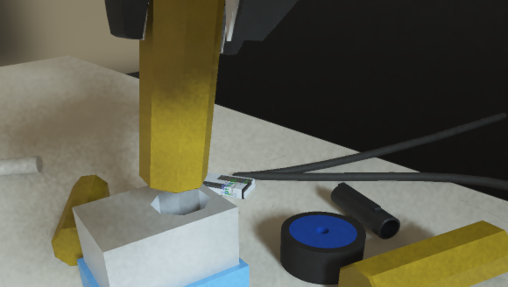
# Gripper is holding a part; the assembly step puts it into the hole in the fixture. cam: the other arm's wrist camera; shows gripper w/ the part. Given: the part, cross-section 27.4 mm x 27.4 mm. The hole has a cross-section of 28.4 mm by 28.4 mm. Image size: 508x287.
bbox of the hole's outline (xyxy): [151, 188, 209, 215]
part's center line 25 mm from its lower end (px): (176, 123)
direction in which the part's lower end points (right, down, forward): [-0.04, 0.84, 0.54]
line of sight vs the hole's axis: 63°
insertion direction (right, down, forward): [0.10, 0.88, 0.47]
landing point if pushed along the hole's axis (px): (177, 223)
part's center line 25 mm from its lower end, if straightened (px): (167, 121)
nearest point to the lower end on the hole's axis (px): (176, 158)
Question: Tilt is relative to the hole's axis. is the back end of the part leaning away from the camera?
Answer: no
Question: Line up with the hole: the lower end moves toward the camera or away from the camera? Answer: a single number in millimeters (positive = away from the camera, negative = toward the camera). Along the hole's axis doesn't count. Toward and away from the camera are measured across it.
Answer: 22
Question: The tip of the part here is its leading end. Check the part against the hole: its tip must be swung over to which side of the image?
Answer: Right
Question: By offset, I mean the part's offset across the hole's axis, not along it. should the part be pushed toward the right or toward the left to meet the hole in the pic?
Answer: toward the right
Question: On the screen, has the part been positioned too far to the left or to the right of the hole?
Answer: It has been positioned too far to the left.
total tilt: 9°
